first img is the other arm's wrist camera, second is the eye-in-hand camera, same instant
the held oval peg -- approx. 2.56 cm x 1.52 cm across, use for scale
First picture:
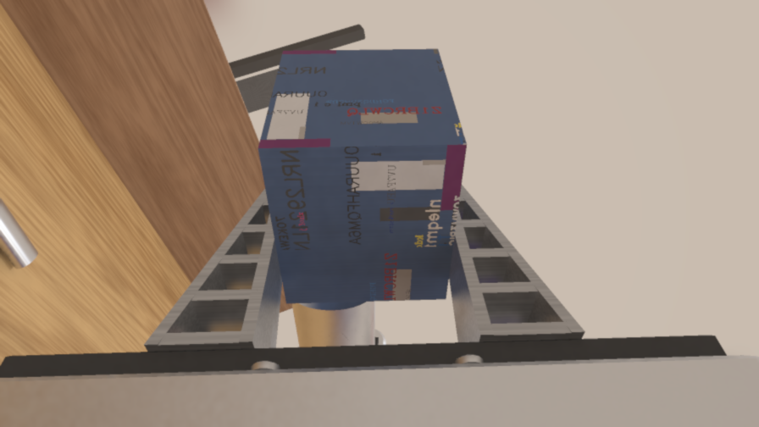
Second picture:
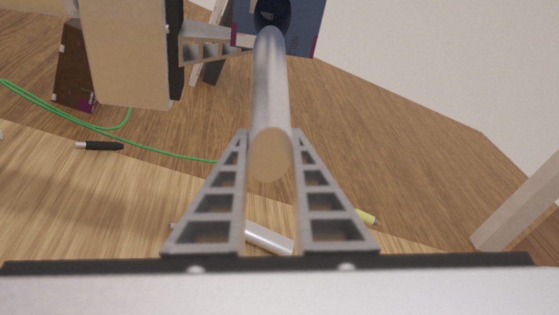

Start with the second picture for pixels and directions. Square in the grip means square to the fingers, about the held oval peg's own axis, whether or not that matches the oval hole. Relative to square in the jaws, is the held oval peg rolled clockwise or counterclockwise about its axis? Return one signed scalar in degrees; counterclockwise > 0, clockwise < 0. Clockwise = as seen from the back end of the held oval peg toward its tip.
-7.5
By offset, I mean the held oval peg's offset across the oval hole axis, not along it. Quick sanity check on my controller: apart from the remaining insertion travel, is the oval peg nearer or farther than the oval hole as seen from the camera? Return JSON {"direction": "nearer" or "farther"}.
{"direction": "farther"}
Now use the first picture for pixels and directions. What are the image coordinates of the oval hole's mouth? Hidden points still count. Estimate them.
(362, 247)
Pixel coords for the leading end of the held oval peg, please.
(332, 289)
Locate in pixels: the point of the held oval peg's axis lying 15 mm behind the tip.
(335, 319)
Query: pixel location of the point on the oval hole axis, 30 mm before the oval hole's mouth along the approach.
(364, 315)
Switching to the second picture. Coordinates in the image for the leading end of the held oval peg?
(268, 51)
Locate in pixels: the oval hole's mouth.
(272, 17)
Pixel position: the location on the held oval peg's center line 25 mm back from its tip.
(268, 79)
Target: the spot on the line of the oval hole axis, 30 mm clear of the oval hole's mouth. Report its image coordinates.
(270, 45)
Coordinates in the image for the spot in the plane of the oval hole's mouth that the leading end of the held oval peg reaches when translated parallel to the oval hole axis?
(269, 35)
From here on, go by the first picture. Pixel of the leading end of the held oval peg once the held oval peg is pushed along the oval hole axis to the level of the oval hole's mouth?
(329, 248)
